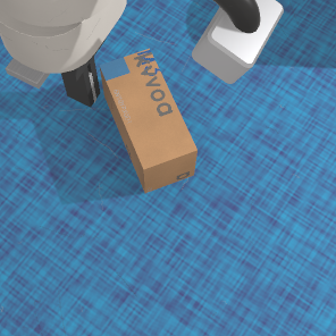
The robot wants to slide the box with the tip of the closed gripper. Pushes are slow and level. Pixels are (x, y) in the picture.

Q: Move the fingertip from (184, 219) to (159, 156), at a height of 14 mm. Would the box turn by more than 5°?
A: No
